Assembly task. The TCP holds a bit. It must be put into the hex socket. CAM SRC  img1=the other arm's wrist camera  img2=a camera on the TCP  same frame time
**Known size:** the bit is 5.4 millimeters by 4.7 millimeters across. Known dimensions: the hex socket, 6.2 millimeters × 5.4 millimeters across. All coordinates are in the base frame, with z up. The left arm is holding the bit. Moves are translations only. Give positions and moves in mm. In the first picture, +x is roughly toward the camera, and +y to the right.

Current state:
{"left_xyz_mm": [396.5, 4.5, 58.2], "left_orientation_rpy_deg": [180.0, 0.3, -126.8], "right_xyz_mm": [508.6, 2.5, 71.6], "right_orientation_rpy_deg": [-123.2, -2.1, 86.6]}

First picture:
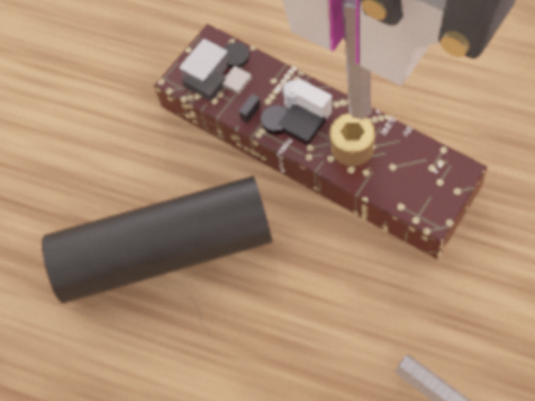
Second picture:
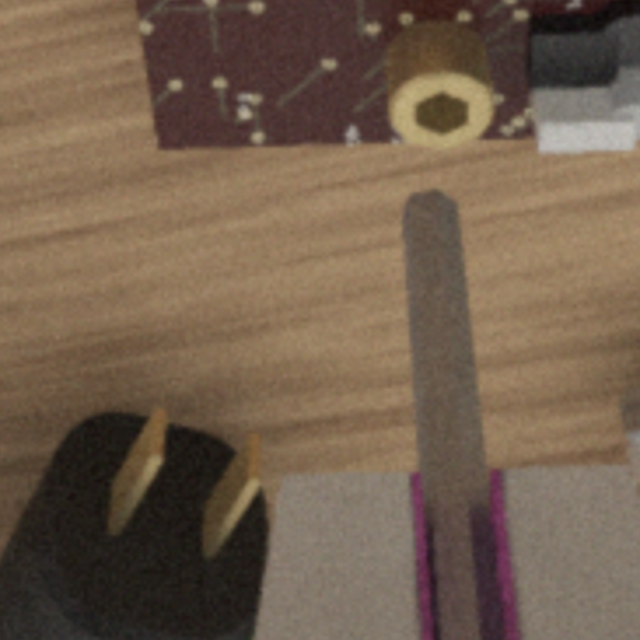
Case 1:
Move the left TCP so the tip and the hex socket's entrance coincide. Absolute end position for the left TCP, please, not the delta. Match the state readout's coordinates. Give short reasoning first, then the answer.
Now at [396.5, 4.5, 58.2]
Move by [-1.2, -1.6, -10.9]
x: 396.5 - 1.2 = 395.3
y: 4.5 - 1.6 = 2.9
z: 58.2 - 10.9 = 47.3
=> [395.3, 2.9, 47.3]
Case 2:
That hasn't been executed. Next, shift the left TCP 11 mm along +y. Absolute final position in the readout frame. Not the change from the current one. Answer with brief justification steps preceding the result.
Now at [396.5, 4.5, 58.2]
Move by [0.0, 11.0, 0.0]
x: 396.5 + 0.0 = 396.5
y: 4.5 + 11.0 = 15.5
z: 58.2 + 0.0 = 58.2
=> [396.5, 15.5, 58.2]
